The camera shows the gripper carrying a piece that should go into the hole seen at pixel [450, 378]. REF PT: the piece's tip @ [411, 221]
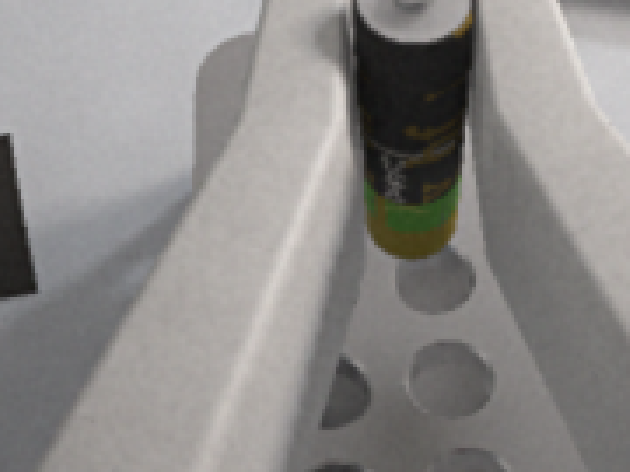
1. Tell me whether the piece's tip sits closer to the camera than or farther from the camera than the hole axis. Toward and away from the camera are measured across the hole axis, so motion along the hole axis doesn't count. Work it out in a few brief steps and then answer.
Tip at [411, 221], hole at [450, 378]
Gap along the axis ≈ 30.1 mm
Pushed straight in, it lands at [409, 322]
Its miss has a component of 54.2 px farther from the camera
Scale that way ≈ 6.38 px/mm
Offset = 54.2 / 6.38 = 8.5 mm
Answer: Farther
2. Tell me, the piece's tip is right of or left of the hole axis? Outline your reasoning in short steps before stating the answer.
Tip at [411, 221], hole at [450, 378]
Gap along the axis ≈ 30.1 mm
Pushed straight in, it lands at [409, 322]
Its miss has a component of 44.1 px left
Scale that way ≈ 7.41 px/mm
Offset = 44.1 / 7.41 = 6.0 mm
Answer: Left
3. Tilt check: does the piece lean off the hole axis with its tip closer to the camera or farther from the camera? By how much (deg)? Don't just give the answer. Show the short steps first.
If it were straight, the piece would be seen about 29° from end-on
It's seen about 25° from end-on
Its back end leans 29 - 25 = 4° closer to the camera, so its tip points farther from the camera
Answer: 4° farther
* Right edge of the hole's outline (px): [491, 380]
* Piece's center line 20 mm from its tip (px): [412, 138]
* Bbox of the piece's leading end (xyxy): [367, 184, 455, 259]
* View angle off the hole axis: 21°
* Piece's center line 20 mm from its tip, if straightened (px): [413, 126]
